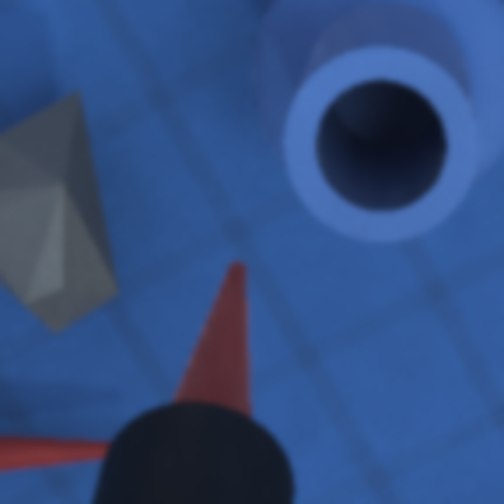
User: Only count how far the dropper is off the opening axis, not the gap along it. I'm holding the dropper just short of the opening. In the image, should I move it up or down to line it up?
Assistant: up

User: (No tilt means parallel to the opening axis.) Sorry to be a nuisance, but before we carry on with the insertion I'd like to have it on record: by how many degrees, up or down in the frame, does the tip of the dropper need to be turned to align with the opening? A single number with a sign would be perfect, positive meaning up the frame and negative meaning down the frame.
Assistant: -11°

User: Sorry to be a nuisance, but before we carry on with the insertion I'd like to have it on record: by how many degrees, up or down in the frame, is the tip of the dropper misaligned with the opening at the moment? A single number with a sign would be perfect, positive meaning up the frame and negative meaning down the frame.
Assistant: +11°

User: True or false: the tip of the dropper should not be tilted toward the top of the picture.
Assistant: True

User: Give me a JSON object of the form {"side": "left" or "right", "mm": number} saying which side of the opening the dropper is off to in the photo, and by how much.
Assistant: {"side": "left", "mm": 12.8}
